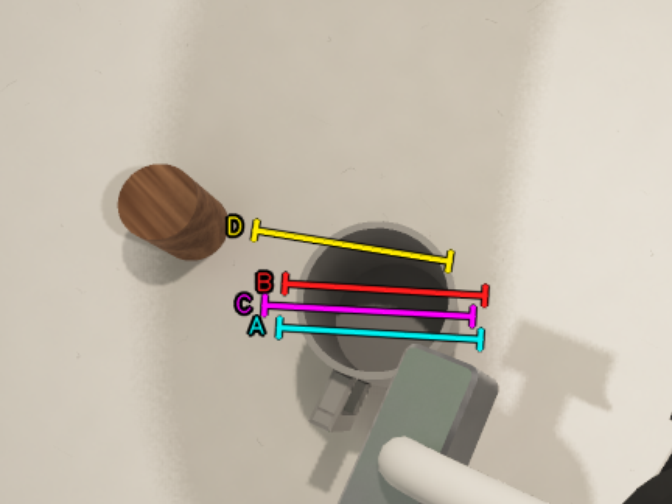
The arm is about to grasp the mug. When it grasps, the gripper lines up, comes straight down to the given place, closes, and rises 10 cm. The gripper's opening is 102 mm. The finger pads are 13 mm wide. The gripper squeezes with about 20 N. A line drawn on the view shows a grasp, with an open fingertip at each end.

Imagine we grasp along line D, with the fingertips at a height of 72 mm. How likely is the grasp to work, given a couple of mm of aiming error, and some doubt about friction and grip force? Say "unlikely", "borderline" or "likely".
unlikely
